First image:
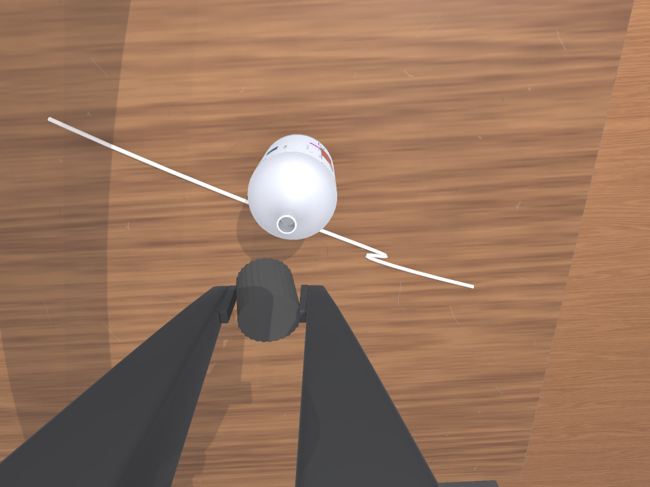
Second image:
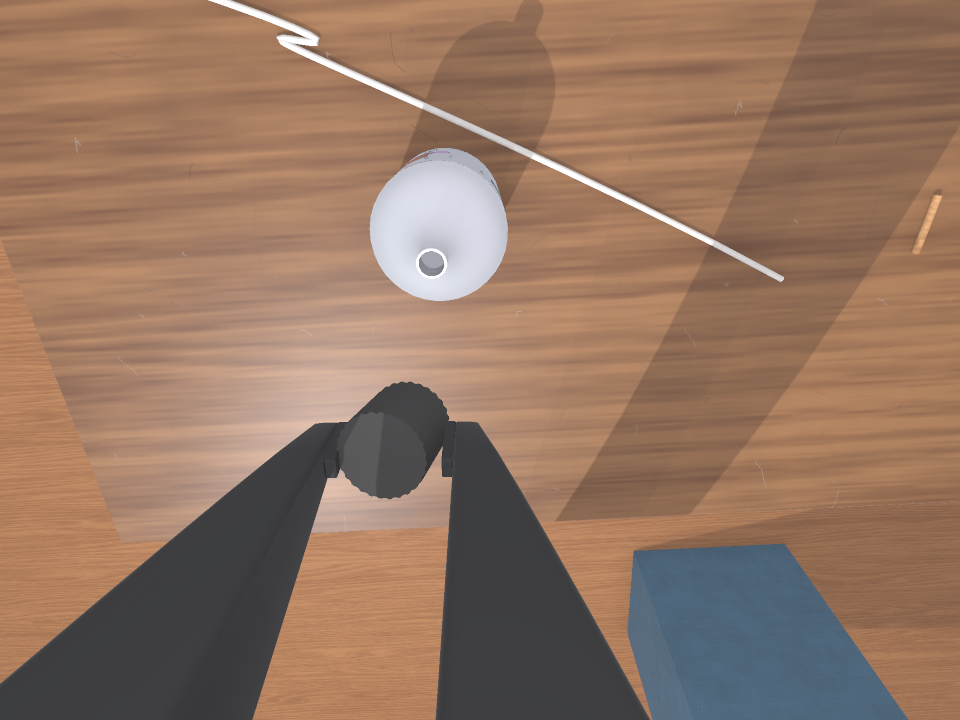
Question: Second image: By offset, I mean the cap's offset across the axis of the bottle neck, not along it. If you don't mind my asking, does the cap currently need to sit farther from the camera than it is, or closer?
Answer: closer
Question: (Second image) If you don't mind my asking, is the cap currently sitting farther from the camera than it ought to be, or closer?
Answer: farther
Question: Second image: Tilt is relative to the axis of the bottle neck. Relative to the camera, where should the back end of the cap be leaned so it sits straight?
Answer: Away from the camera
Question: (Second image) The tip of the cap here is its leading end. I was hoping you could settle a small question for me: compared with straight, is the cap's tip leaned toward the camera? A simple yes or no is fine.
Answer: No
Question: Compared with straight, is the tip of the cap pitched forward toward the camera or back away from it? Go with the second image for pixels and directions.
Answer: The tip is pitched back away from the camera.
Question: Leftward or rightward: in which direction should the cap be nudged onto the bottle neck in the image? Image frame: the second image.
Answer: Leftward
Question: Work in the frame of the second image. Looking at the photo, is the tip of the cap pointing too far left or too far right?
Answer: It's pointing too far right.
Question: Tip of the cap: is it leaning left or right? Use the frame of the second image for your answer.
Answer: Right.
